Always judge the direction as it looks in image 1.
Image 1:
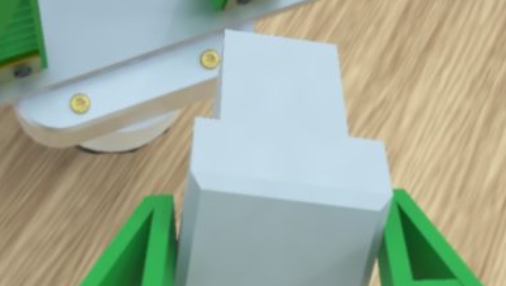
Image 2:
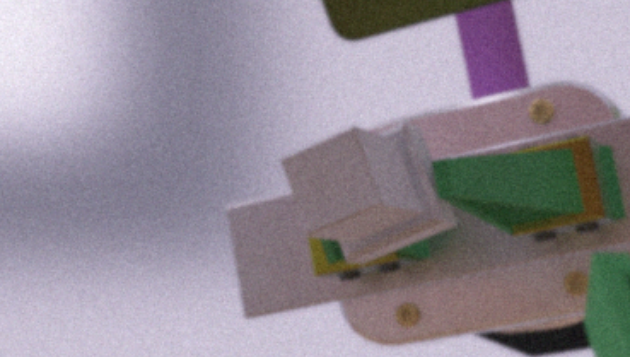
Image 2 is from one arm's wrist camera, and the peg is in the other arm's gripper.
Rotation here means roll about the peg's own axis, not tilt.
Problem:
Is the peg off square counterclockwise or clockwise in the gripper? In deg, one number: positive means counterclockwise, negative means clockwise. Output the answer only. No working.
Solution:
-10
